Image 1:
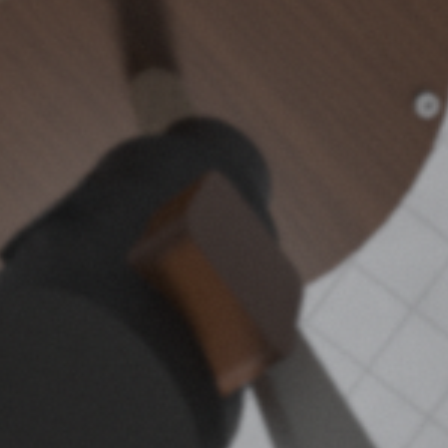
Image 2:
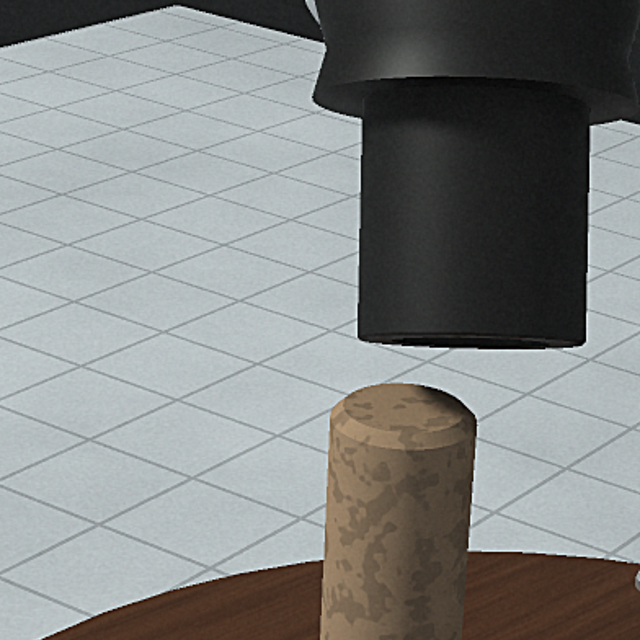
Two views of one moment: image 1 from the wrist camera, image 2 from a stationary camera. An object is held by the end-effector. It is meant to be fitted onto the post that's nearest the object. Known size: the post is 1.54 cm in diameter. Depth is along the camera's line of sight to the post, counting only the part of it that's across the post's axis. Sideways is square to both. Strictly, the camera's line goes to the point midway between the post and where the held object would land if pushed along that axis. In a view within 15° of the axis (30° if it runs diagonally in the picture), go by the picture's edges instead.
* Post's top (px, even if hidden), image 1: (201, 192)
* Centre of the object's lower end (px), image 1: (209, 176)
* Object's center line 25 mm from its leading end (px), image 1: (174, 238)
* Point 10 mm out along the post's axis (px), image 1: (212, 216)
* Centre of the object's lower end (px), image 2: (471, 342)
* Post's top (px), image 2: (404, 407)
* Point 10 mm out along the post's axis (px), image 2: (409, 318)
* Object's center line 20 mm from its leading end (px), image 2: (475, 150)
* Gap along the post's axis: 7.6 mm
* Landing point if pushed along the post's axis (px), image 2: (466, 409)
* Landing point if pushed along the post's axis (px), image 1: (201, 159)
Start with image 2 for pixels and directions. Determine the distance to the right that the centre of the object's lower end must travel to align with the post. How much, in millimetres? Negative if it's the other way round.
-6.5
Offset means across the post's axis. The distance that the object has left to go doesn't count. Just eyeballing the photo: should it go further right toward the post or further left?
It should go further left.
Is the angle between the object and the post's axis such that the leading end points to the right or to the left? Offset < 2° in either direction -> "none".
Right
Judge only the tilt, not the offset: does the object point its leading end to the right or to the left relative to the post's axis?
Right
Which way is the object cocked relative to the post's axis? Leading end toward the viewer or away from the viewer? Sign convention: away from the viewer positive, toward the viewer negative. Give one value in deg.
-26
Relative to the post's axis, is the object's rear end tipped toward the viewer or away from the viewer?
Away
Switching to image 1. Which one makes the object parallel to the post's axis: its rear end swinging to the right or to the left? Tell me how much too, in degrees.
Right, 23°
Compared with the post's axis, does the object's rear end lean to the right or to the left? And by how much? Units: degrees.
Left, 23°
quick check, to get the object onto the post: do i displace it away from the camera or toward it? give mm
away from the camera, 5.9 mm
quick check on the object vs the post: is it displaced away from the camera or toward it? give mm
toward the camera, 5.9 mm
